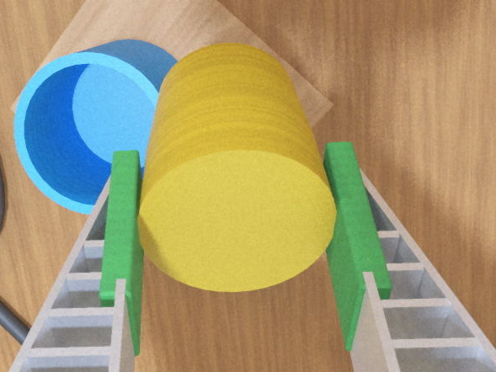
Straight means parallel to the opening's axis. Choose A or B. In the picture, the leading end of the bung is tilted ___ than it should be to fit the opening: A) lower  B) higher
B
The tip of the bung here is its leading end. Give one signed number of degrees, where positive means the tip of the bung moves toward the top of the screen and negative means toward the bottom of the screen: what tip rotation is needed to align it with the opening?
-26
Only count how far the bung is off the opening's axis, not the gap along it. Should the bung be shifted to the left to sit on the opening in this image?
Yes
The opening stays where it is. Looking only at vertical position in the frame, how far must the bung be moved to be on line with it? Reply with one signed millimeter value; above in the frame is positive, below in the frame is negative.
-10.1 mm
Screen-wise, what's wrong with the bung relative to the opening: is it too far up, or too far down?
It's too far up on the screen.
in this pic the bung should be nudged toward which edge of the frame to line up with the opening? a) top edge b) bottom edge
b
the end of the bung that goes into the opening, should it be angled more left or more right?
right
